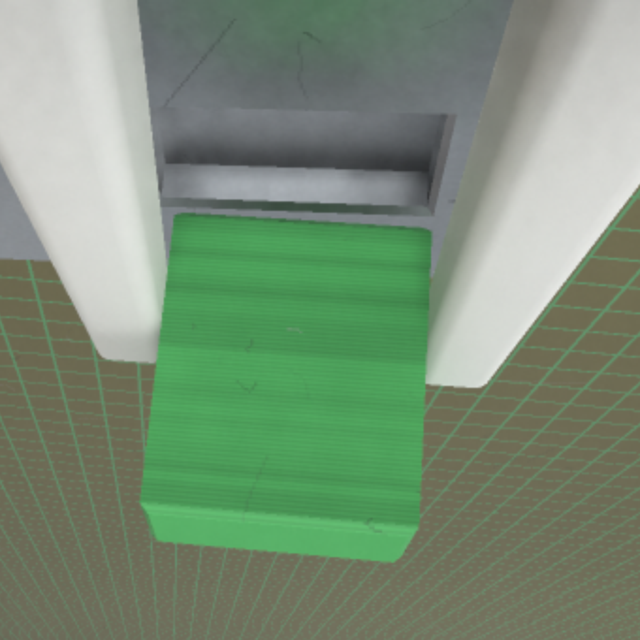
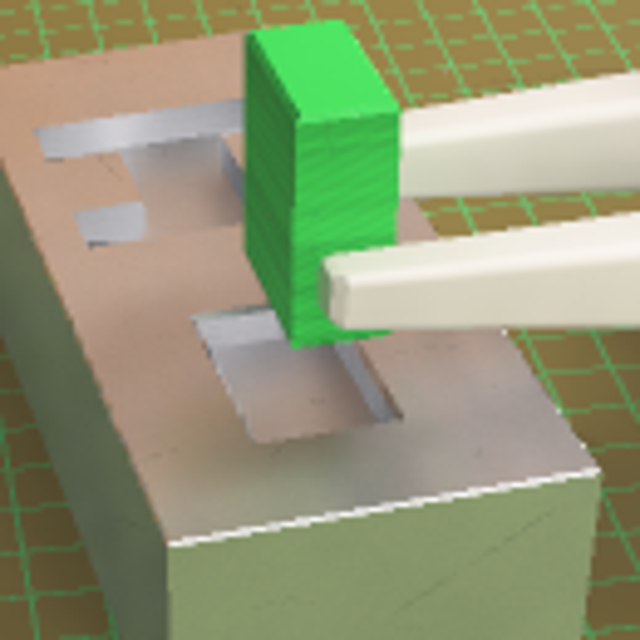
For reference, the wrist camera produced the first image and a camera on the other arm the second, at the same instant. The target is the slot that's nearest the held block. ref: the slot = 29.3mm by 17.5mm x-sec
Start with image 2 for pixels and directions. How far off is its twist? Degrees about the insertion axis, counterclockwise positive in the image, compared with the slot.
-2
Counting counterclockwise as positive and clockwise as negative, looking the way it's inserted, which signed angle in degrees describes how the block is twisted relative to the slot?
-2°
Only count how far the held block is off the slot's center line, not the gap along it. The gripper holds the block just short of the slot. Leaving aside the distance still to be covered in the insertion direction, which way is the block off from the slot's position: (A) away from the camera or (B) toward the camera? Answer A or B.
B
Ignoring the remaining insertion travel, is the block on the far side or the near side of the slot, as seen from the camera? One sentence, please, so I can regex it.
It is on the near side.
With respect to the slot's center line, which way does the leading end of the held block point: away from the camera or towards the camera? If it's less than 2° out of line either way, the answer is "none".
none
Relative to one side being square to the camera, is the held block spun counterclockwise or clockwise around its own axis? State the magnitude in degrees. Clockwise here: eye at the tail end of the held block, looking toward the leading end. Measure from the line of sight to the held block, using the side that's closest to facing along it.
16° counterclockwise
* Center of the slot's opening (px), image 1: (291,164)
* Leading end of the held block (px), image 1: (299,246)
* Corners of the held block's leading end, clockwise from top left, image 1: (183,212), (422,227), (407,278), (189,263)
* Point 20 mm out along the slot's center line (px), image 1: (277,343)
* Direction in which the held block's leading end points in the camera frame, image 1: [0.11, -0.95, 0.29]
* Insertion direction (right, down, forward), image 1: [0.10, -0.95, 0.29]
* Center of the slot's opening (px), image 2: (293,365)
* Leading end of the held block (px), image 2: (315,295)
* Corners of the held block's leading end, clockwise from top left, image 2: (250,257), (333,245), (382,336), (296,348)
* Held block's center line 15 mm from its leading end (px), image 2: (318,183)
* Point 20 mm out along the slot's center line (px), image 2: (296,221)
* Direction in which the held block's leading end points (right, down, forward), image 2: [0.05, 0.74, 0.68]
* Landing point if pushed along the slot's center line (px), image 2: (312,369)
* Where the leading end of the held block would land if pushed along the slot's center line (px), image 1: (306,154)
